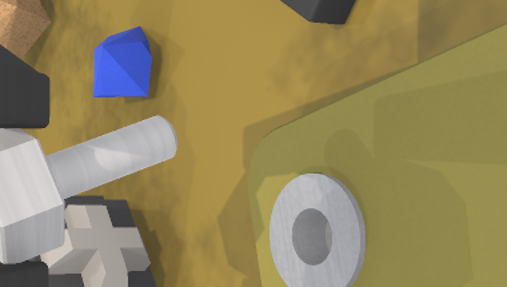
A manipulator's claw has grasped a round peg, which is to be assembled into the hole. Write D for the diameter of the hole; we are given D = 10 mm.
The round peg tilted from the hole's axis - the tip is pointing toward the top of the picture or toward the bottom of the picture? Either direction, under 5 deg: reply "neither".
Up
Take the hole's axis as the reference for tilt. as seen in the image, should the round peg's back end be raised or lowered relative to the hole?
it should be raised.
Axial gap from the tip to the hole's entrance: 24.4 mm
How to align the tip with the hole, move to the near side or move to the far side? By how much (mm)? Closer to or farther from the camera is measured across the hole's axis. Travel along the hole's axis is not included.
Near side, 7.3 mm
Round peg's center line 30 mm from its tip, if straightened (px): (5, 130)
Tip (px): (168, 135)
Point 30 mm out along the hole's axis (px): (162, 240)
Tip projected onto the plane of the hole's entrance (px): (283, 138)
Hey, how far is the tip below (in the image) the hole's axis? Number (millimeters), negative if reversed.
-17.6
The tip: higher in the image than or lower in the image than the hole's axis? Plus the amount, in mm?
Higher, 17.6 mm
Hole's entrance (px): (311, 236)
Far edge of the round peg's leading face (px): (160, 135)
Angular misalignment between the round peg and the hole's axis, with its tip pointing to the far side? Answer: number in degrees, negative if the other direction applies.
-7
